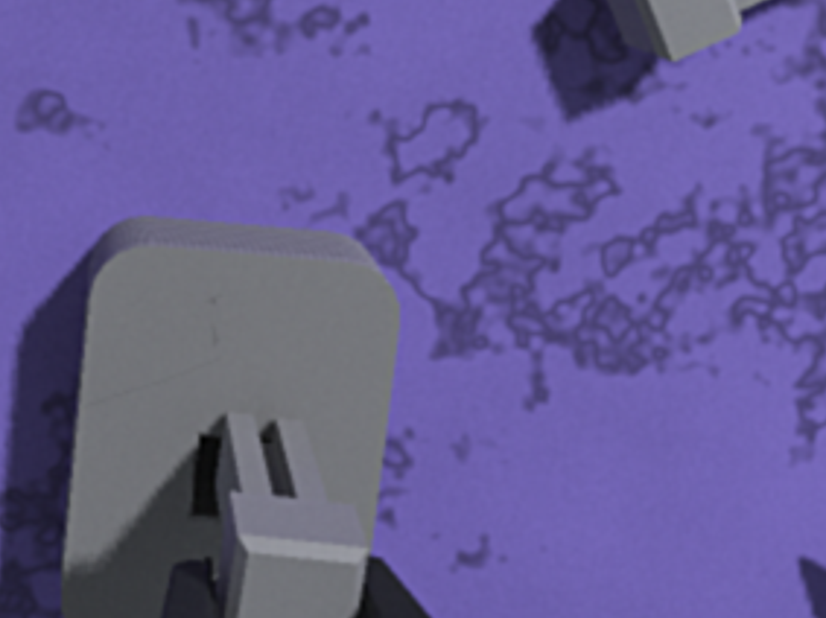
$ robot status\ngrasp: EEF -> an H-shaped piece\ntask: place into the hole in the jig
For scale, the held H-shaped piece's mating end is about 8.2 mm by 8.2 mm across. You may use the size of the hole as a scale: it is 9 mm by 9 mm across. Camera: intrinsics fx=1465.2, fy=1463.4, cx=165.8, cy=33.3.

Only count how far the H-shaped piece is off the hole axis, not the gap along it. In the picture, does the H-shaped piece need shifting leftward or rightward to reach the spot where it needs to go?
It needs shifting leftward.
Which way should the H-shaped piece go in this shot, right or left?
It should go left.
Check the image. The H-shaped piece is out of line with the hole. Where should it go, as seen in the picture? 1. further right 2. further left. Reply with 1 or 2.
2
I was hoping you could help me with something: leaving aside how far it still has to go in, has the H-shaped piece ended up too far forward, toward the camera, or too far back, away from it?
forward
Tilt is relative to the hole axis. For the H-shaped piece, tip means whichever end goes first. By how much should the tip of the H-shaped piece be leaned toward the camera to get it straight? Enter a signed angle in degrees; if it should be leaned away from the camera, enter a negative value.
-2°
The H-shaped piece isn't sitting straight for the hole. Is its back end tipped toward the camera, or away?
Away
